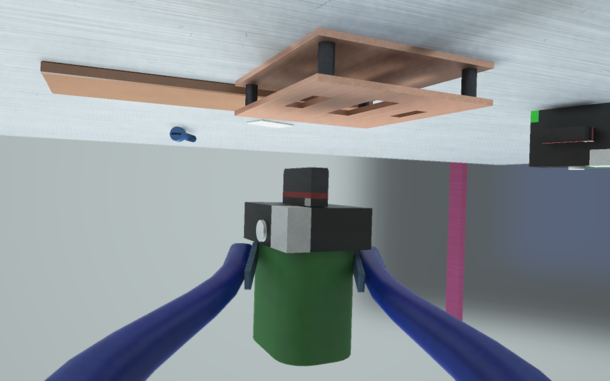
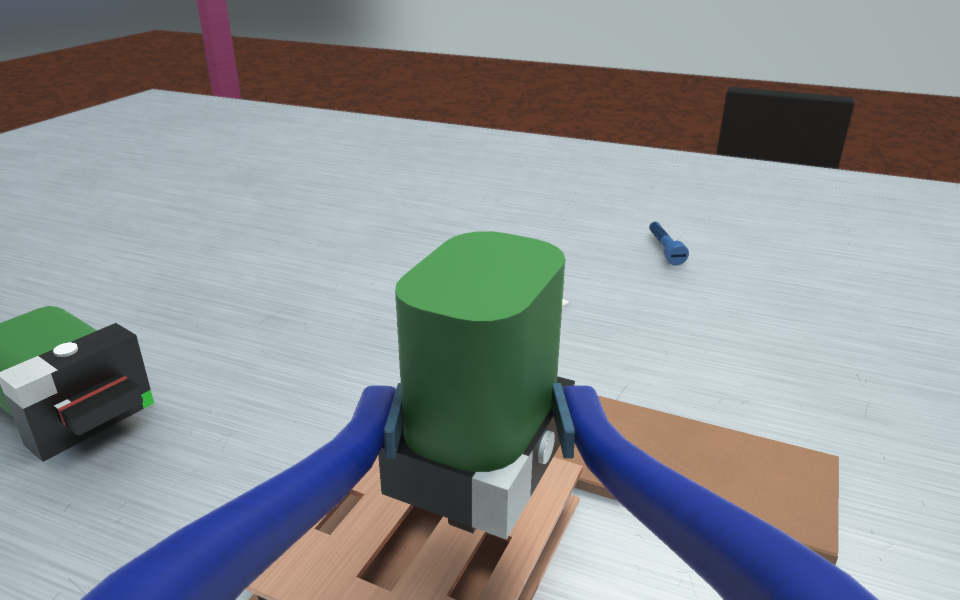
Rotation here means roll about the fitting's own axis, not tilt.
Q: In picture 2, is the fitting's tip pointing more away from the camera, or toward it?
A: away

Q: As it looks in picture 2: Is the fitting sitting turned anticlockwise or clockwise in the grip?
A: clockwise

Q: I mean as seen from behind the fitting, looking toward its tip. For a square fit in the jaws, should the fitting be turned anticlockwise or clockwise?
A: anticlockwise
